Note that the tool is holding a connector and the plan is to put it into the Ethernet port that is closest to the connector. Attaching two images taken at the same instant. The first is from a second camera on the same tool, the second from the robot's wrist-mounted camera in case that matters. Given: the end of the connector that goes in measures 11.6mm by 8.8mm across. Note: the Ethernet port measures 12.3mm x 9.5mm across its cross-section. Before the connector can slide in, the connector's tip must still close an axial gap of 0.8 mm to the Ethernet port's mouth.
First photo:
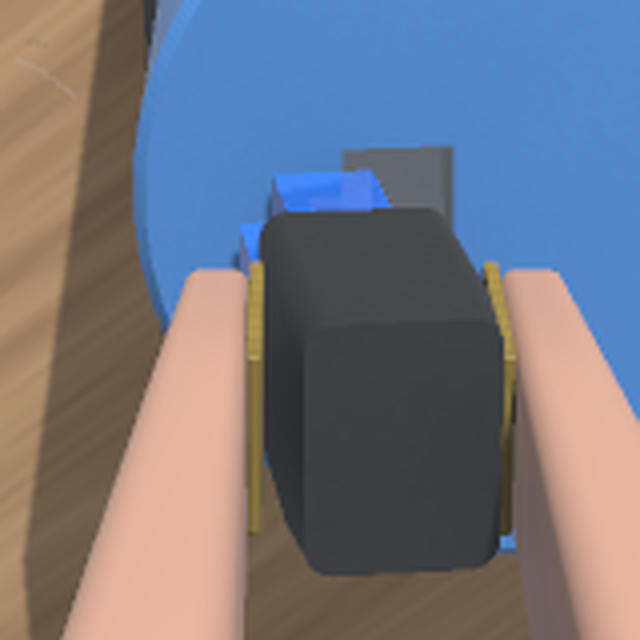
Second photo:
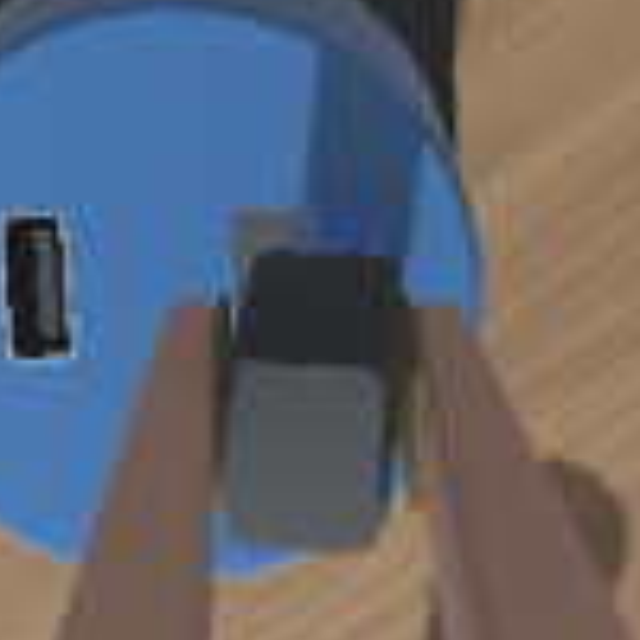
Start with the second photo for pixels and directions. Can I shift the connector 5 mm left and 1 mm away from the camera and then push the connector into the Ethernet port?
Not yet. Swing the connector's rear end 7° right and 3° towards the camera, pivoting on its tip. Turn it 2° counterclockwise, as seen from its rear end. Then make that move, and push it straight in.
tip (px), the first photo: (321, 255)
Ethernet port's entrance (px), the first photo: (399, 236)
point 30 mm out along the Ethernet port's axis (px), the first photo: (420, 424)
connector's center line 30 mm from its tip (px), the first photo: (390, 418)
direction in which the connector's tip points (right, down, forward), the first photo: [-0.11, -0.32, 0.94]
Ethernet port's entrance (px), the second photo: (279, 279)
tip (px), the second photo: (340, 270)
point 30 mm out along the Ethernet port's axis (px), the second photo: (285, 417)
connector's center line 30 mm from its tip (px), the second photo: (309, 429)
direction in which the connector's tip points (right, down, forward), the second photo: [0.11, -0.41, 0.91]
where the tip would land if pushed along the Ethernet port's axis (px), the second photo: (340, 267)
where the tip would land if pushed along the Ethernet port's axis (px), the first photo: (321, 251)
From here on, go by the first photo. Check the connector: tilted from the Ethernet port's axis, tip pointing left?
yes
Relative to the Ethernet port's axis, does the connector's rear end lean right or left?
right
